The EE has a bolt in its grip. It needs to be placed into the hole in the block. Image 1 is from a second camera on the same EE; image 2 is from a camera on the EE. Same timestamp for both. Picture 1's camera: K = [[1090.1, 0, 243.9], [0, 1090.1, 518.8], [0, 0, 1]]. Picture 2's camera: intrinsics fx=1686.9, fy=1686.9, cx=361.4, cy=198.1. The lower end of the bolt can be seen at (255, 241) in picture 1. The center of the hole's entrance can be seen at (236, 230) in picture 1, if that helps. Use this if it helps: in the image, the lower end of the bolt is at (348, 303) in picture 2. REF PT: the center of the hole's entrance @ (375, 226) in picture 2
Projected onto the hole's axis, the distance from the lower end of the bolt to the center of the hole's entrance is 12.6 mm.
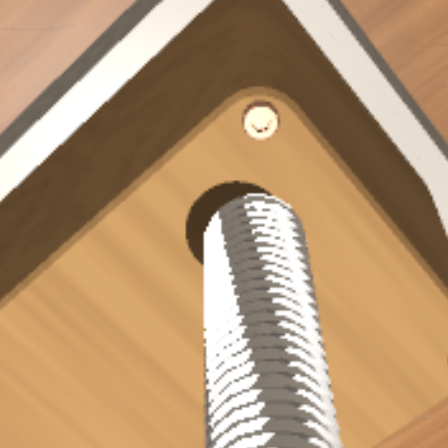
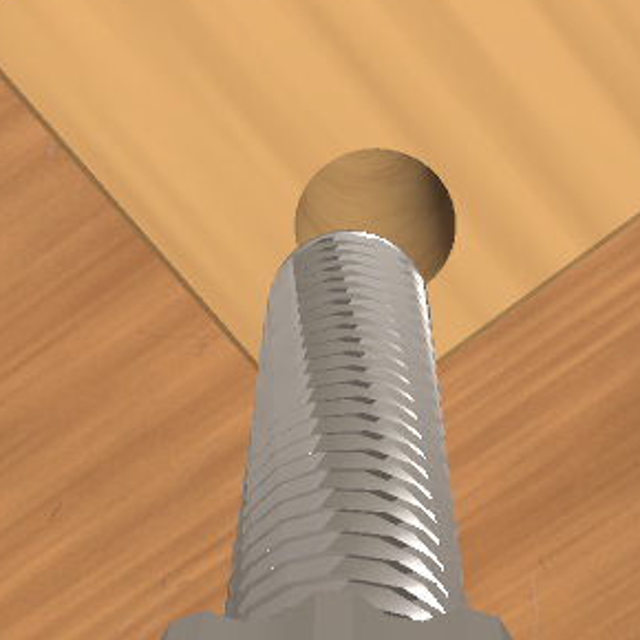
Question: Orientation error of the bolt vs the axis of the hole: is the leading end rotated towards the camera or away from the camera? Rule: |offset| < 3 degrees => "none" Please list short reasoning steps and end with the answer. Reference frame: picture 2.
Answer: If it were straight, the bolt would be seen about 21° from end-on
It's seen about 20° from end-on
Its tail end leans 21 - 20 = 1° towards the camera, so its leading end points away from the camera
Answer: none

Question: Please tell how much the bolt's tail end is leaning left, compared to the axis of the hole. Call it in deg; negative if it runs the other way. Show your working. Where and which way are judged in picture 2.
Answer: Leading end at (348, 303)
50 mm back along its center line: (345, 553)
If it were straight, that would be at (352, 555)
The difference has a component of 6.2 px left
At about 14.38 px/mm, that's 6.2 / 14.38 = 0.4 mm
Its tail end leans asin(0.4 / 50) = 0° that way
Answer: 0

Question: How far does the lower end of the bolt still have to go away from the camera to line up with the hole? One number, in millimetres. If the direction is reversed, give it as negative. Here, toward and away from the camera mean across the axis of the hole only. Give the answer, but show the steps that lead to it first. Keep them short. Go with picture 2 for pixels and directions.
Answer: Picture 2: leading end at (348, 303), hole at (375, 226)
Picture 1: leading end at (255, 241), hole at (236, 230)
Let g be the gap along the axis, d the offset away from picture 2's camera, and s the offset to the right in picture 2
s ≈ -3.0 mm
In picture 2 it looks 7.3 mm out along the axis: 0.31 g + 0.95 d + 0.03 s = 7.3
In picture 1 it looks 1.6 mm out along the axis: 0.41 g - 0.91 d + 0.05 s = 1.6
Solving: g = 12.5 mm, d = 3.7 mm
Answer: -3.7
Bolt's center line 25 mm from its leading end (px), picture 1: (261, 320)
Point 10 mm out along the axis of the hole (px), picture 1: (237, 257)
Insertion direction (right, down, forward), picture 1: [-0.02, -0.63, 0.78]
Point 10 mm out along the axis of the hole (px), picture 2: (377, 257)
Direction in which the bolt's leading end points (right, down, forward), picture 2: [0.00, -0.29, 0.96]
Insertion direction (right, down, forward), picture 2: [-0.01, -0.29, 0.96]
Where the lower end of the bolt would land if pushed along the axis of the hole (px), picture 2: (347, 260)
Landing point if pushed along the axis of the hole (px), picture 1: (253, 208)

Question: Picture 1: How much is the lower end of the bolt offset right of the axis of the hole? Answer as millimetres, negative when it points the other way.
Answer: 2.9

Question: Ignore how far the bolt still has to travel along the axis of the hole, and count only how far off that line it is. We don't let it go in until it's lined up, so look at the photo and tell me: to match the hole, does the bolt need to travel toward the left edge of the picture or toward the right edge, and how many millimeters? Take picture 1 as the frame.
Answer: Toward the left edge, 2.9 mm
